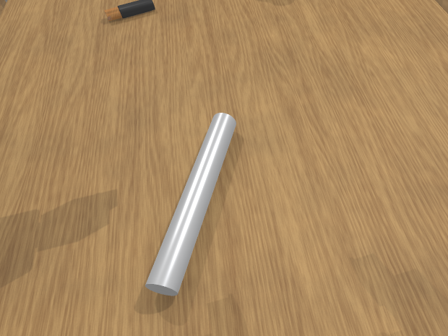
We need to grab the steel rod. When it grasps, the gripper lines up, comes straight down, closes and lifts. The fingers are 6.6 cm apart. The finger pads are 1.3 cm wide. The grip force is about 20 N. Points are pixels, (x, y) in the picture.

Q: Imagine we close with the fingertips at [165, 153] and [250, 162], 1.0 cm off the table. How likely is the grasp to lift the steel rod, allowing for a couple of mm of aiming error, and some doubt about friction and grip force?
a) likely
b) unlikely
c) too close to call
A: c
